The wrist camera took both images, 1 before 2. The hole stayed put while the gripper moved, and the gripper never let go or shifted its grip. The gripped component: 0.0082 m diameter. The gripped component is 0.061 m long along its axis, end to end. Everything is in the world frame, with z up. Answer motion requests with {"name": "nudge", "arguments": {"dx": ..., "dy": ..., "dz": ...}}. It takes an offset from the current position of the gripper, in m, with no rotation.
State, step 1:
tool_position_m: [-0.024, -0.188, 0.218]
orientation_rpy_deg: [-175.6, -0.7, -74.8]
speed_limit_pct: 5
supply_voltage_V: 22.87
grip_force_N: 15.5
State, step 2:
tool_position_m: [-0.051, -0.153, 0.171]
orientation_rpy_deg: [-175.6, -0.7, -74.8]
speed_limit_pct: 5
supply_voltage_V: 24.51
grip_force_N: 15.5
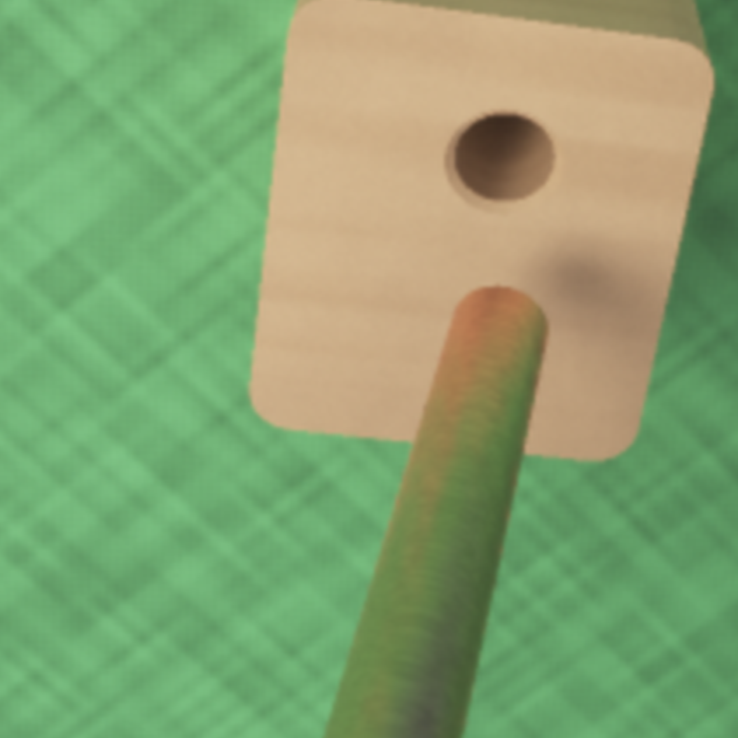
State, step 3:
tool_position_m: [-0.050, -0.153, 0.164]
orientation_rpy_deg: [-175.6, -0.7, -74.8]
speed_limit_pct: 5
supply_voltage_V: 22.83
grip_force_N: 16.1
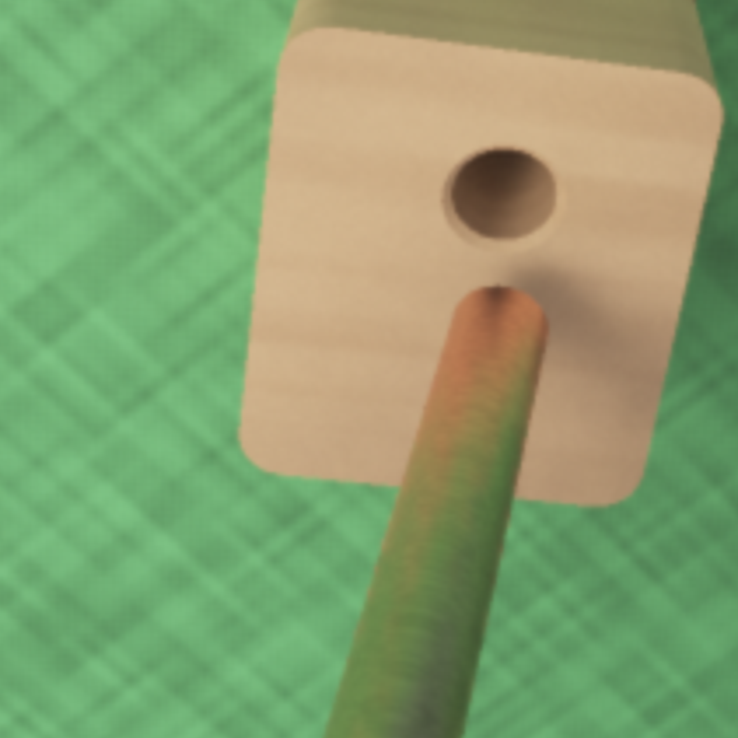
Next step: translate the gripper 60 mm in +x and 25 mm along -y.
{"name": "nudge", "arguments": {"dx": 0.060, "dy": -0.025, "dz": 0.000}}
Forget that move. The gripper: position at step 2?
[-0.051, -0.153, 0.171]
